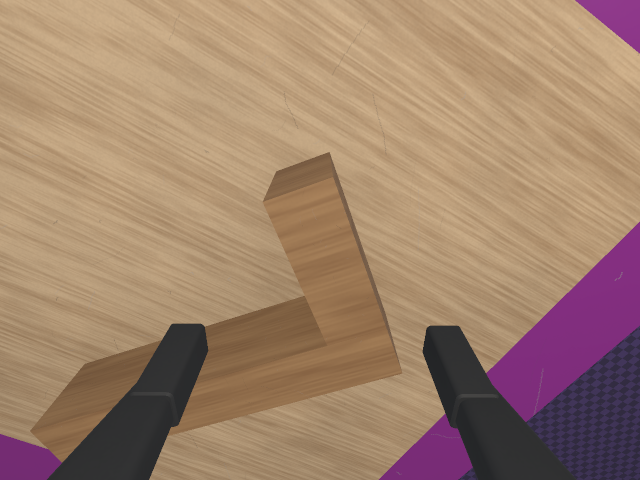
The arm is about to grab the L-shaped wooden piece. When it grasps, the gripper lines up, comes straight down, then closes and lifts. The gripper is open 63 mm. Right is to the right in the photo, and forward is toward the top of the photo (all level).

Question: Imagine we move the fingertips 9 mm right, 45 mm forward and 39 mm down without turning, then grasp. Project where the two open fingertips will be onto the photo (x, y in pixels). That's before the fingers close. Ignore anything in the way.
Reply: (248, 153) and (434, 155)

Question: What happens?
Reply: It slips out as the fingers close.

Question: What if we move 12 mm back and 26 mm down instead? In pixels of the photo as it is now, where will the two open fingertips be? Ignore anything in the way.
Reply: (231, 315) and (401, 317)

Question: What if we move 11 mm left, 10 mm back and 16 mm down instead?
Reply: (193, 331) and (376, 332)

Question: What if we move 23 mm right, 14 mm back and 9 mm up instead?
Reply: (284, 399) and (507, 400)

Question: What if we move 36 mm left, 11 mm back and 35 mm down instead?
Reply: (143, 300) and (304, 302)
